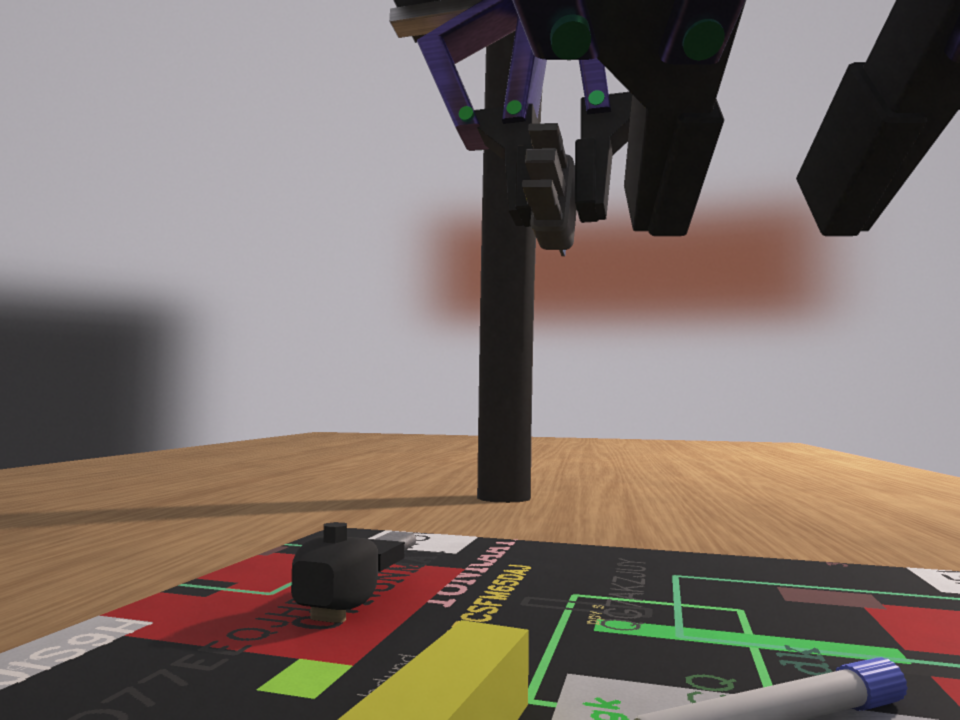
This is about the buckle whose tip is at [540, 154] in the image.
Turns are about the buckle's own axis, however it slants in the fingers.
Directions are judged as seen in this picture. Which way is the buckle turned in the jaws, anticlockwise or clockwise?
clockwise
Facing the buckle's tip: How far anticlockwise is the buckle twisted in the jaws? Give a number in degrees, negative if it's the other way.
-4.9
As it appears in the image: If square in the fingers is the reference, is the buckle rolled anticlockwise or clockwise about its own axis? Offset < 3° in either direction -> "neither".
clockwise
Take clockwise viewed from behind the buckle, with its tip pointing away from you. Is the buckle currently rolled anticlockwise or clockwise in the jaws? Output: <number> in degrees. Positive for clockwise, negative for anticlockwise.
-4.9
